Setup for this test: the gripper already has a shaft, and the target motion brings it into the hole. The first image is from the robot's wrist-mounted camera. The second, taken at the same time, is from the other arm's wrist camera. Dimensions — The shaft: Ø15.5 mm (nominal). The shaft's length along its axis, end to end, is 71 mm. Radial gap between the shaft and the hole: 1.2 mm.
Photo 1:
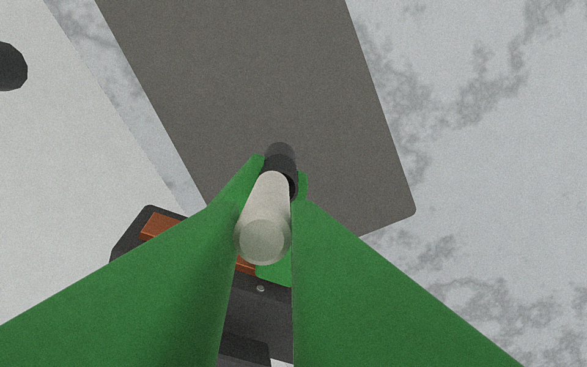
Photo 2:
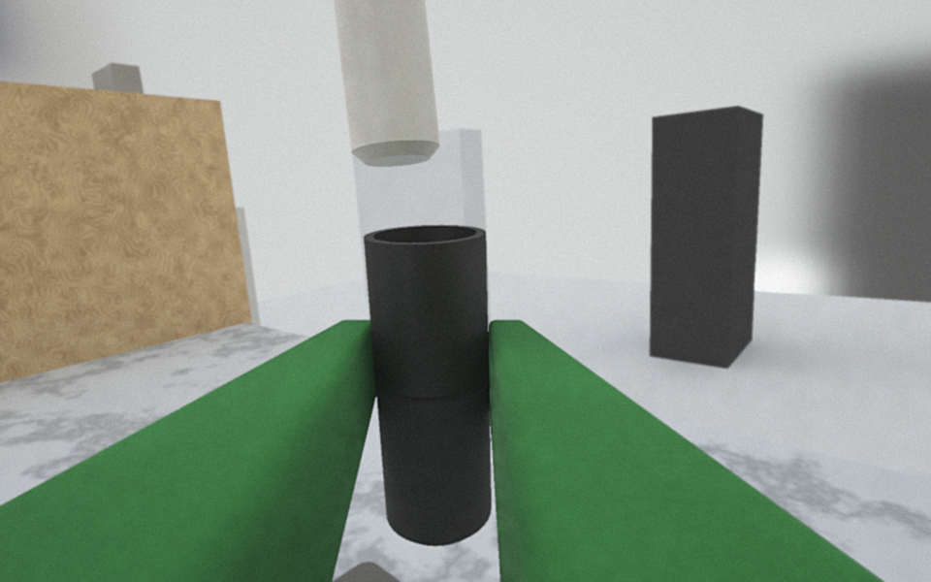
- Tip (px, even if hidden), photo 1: (272, 186)
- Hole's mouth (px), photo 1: (277, 188)
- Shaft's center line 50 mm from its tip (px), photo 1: (266, 217)
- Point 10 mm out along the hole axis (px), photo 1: (277, 196)
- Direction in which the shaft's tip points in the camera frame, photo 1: [-0.03, -0.19, 0.98]
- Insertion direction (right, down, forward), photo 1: [-0.02, -0.36, 0.93]
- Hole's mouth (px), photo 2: (425, 233)
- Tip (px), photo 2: (397, 161)
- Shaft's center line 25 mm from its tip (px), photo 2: (381, 12)
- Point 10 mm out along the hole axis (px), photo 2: (422, 174)
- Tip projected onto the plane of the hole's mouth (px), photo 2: (401, 230)
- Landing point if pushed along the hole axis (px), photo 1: (273, 177)
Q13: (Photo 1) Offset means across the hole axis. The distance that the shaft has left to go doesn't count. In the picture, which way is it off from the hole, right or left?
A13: left
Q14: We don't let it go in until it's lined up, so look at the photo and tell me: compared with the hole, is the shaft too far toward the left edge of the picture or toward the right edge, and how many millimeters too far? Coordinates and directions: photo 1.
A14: Toward the left edge, 2.9 mm
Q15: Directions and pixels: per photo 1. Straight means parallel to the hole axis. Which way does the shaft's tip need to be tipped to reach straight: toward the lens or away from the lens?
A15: Toward the lens, by 10°.
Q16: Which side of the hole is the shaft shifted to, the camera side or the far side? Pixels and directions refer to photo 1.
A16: The camera side, 5.9 mm.
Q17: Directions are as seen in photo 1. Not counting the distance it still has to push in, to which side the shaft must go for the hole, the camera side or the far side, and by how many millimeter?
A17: To the far side, 5.9 mm.
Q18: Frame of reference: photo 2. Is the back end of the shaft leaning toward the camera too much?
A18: No
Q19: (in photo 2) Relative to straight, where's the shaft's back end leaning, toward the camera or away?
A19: It's leaning away from the camera.
